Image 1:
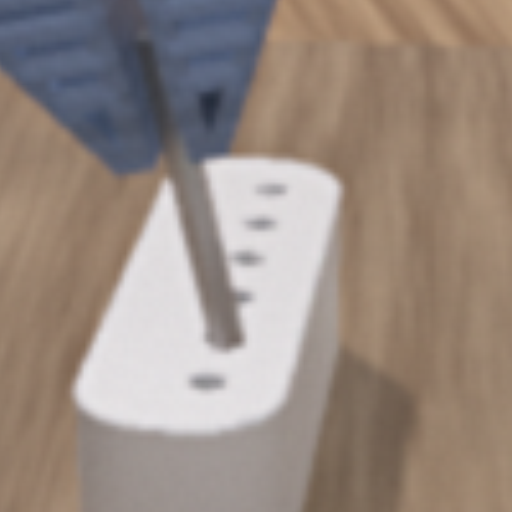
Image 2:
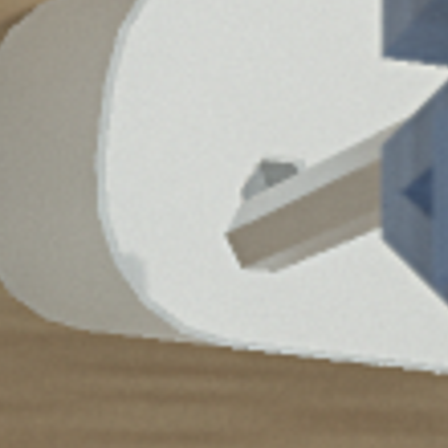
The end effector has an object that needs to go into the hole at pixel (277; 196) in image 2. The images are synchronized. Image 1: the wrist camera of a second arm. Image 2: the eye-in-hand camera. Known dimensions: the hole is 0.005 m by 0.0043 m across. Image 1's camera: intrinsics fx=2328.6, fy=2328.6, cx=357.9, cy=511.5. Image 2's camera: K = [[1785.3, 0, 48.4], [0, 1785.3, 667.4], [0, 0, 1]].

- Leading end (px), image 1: (229,345)
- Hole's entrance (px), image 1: (207,381)
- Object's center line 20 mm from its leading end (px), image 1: (190,184)
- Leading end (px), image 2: (256,238)
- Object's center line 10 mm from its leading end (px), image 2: (344,197)
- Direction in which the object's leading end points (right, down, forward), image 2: [-0.37, 0.00, 0.93]
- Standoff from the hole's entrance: 7.1 mm
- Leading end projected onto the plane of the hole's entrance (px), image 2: (204,239)
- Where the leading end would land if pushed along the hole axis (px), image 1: (229,400)

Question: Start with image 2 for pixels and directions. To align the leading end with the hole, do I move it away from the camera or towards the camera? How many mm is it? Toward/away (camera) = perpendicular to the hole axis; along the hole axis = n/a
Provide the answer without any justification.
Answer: 5.1 mm away

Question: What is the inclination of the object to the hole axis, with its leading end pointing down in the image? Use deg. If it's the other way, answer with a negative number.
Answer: 12

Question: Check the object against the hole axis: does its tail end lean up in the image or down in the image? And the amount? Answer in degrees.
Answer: 12° up

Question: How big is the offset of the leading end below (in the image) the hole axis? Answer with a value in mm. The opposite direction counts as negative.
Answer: 2.5

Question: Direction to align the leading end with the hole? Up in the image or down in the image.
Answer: Up

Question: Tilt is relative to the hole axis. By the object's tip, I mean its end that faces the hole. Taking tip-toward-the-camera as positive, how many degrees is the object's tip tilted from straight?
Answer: 2 degrees
